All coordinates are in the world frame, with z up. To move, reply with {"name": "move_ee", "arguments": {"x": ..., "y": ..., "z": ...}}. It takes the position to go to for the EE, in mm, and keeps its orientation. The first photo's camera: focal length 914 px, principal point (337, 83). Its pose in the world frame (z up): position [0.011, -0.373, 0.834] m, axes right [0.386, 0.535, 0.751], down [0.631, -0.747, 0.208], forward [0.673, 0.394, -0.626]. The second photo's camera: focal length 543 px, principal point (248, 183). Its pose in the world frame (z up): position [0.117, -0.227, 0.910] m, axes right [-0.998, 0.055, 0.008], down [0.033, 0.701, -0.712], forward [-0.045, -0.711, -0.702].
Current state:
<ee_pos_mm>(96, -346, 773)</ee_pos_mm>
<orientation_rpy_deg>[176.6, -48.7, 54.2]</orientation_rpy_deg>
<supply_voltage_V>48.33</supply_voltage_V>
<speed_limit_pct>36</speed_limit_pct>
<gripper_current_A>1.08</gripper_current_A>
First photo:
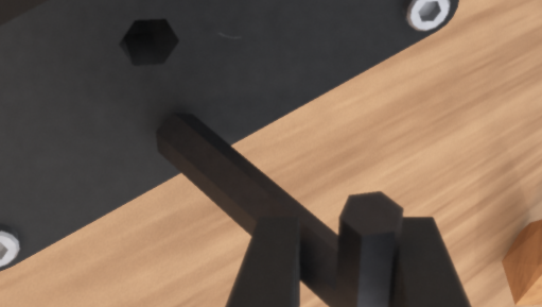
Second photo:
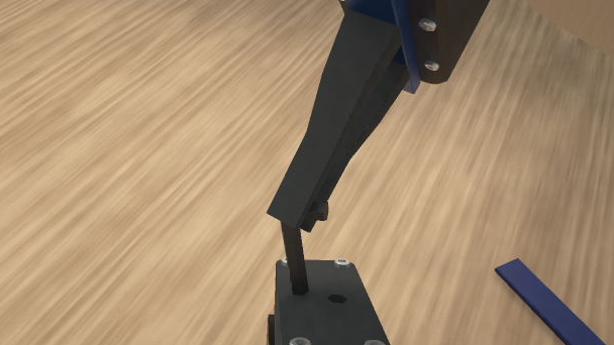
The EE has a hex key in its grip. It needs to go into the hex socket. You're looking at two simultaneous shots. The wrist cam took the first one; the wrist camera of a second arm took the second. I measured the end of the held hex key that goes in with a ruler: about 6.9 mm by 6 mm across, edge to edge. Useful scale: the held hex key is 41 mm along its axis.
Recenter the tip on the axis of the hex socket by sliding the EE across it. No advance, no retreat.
{"name": "move_ee", "arguments": {"x": 83, "y": -342, "z": 775}}
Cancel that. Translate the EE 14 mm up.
{"name": "move_ee", "arguments": {"x": 96, "y": -346, "z": 787}}
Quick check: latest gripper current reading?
1.08 A
